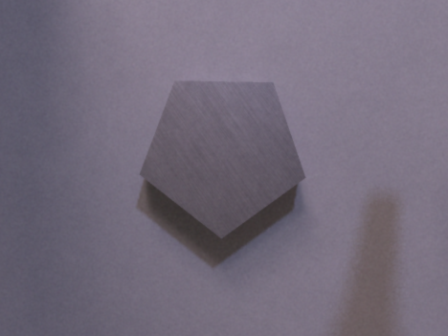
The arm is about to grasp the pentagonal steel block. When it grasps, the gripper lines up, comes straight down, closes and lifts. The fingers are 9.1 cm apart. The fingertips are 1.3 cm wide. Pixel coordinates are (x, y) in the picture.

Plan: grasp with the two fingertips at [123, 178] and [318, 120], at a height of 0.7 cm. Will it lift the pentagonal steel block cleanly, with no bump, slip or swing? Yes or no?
Yes
